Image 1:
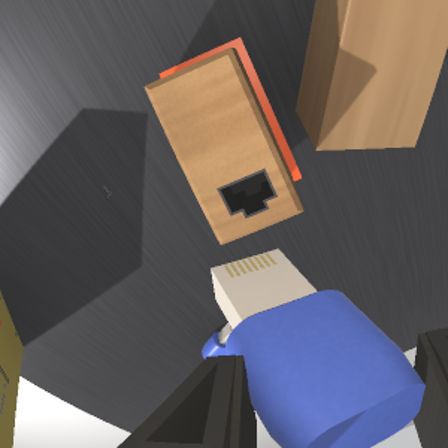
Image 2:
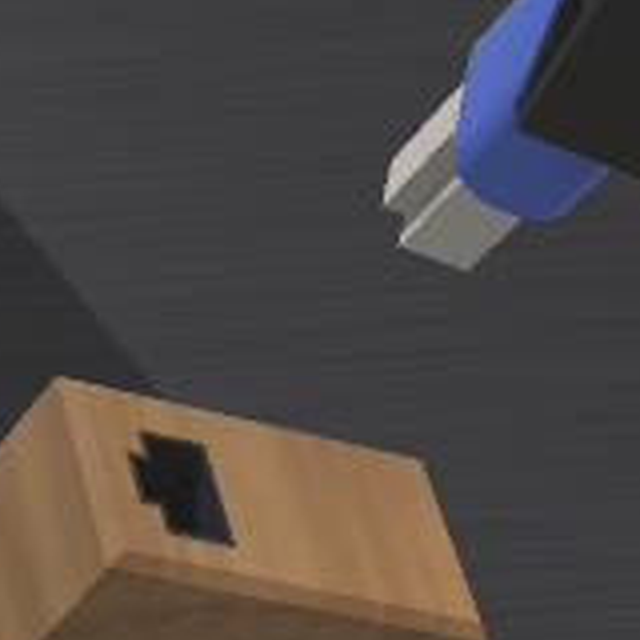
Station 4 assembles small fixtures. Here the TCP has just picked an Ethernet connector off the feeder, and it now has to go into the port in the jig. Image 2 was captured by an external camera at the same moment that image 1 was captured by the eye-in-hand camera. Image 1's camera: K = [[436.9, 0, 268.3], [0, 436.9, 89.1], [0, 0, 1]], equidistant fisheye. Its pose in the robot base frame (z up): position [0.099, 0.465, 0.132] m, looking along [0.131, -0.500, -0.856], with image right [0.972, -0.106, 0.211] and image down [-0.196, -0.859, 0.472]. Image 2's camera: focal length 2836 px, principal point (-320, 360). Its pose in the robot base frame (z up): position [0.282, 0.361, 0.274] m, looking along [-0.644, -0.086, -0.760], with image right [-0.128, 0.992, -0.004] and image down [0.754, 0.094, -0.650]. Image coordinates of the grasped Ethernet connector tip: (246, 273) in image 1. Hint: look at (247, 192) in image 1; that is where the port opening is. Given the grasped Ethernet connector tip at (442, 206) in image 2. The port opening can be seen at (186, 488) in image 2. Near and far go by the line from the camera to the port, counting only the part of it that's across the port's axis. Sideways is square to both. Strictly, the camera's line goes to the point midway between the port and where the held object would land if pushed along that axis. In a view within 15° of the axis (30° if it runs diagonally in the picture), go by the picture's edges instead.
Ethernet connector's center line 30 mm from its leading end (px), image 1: (347, 405)
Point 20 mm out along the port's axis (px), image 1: (247, 222)
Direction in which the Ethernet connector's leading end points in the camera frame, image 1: [-0.41, -0.19, 0.89]
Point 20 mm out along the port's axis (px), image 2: (300, 362)
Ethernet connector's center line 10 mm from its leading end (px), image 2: (493, 154)
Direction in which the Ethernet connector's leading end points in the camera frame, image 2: [-0.20, 0.40, 0.89]
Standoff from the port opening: 42.5 mm
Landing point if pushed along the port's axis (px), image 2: (185, 488)
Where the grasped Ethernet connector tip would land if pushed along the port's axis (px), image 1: (247, 192)
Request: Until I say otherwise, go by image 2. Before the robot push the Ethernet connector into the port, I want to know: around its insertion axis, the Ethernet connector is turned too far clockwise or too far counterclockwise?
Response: Too far clockwise
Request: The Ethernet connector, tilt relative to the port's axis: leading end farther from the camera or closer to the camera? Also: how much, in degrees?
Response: Farther, 23.2°
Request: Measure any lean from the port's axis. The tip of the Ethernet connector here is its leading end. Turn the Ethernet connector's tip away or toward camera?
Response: toward
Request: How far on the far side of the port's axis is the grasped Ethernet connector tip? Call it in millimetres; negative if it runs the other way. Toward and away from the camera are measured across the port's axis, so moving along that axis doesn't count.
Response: 0.0
